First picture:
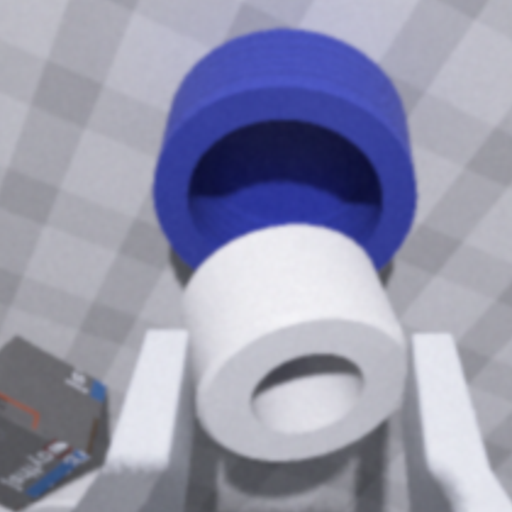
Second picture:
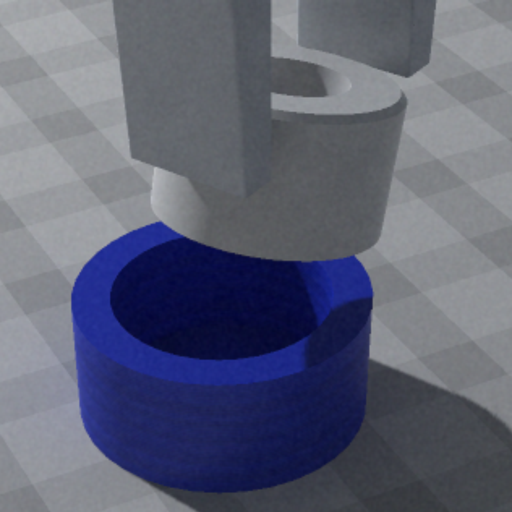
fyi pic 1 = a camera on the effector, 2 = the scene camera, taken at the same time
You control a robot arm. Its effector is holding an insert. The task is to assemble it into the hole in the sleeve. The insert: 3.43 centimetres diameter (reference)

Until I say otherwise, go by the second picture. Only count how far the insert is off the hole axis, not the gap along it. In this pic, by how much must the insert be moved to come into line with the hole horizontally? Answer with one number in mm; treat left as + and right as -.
+6.8 mm
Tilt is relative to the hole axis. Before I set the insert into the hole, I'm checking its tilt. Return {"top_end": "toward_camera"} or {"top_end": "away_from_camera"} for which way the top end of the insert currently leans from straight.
{"top_end": "away_from_camera"}
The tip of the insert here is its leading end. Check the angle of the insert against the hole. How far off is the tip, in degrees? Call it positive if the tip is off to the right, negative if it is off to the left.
-8°
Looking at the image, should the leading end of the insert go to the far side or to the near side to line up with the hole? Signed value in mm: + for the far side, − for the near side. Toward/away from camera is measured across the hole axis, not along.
5.4
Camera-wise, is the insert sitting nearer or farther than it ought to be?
nearer
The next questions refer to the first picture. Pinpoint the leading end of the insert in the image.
(280, 305)
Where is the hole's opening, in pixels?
(285, 203)
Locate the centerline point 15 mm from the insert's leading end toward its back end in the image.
(300, 369)
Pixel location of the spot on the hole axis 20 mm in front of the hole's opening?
(282, 277)
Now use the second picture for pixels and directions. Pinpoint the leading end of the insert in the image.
(266, 214)
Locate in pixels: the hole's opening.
(221, 293)
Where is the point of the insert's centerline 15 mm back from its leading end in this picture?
(281, 114)
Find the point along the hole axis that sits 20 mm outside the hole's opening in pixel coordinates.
(220, 180)
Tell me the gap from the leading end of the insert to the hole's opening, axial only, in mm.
17.4
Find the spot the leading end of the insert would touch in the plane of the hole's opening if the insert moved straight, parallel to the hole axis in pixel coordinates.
(264, 312)
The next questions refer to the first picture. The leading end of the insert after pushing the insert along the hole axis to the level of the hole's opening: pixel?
(283, 241)
